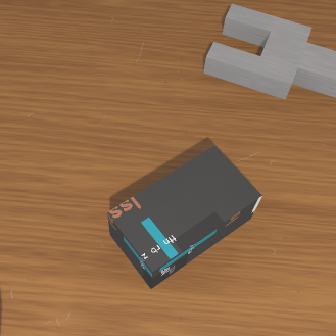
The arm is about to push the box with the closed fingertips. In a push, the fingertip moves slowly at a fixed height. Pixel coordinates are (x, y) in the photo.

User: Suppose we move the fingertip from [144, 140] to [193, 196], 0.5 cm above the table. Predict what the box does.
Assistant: It slides, and turns clockwise by about 25° (seen from above).
